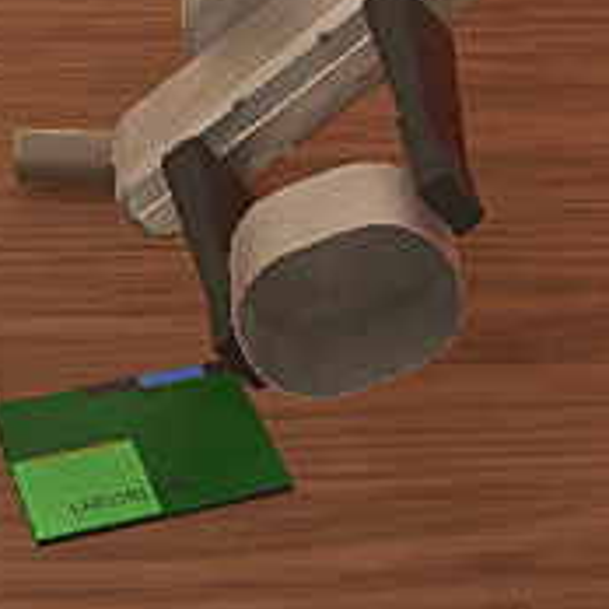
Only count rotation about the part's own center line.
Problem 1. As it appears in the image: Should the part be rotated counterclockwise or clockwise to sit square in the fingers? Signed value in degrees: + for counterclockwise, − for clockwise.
17.3
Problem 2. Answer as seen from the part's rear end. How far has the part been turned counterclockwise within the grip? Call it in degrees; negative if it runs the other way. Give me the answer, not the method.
17.3
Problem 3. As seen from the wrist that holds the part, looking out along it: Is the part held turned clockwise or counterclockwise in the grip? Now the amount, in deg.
Counterclockwise, 17.3°
